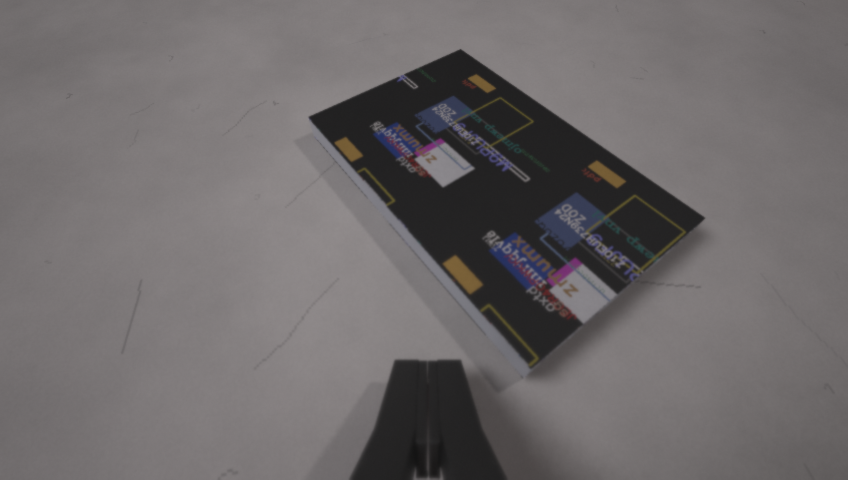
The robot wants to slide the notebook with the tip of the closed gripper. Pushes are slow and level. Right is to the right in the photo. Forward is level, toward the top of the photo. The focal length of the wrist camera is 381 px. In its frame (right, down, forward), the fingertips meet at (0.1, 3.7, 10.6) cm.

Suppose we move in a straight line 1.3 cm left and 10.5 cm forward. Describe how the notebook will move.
It slides, and turns clockwise by about 20° (seen from above).
